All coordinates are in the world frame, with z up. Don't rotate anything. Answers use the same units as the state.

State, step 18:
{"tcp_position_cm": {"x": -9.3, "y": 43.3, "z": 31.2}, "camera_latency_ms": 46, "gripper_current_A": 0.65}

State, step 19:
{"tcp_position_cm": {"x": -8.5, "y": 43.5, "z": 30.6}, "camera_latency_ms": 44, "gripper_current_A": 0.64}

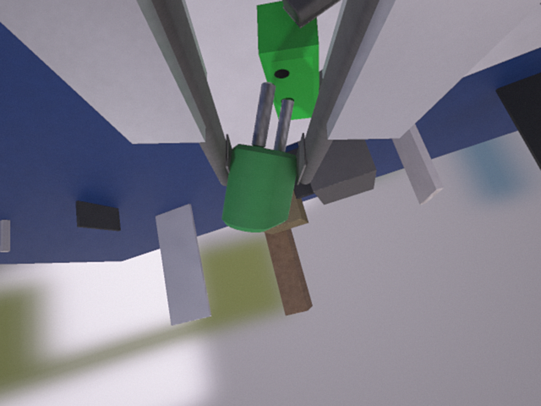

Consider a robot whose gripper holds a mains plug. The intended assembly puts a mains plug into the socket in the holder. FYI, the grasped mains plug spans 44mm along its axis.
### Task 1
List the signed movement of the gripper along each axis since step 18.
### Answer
{"x": 0.8, "y": 0.2, "z": -0.6}
